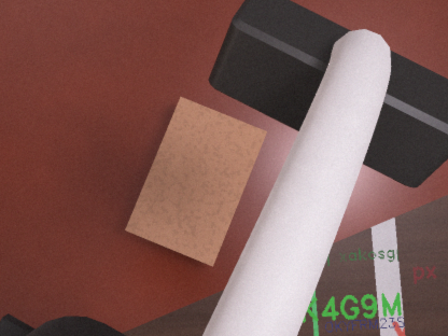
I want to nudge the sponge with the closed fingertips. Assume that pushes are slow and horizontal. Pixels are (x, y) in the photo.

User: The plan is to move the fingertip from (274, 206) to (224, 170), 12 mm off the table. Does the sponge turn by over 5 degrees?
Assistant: Yes
